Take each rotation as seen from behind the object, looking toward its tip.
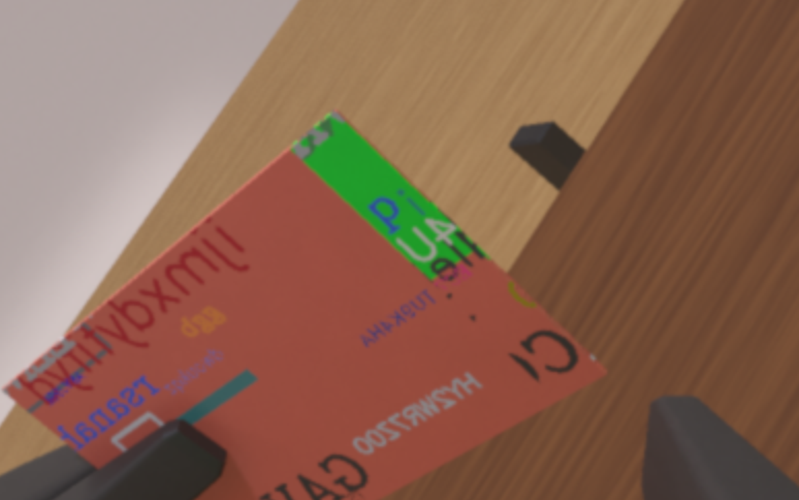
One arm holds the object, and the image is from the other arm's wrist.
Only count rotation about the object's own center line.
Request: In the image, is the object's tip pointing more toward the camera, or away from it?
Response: Toward

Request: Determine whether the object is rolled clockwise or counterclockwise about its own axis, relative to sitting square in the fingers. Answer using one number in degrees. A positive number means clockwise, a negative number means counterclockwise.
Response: -5
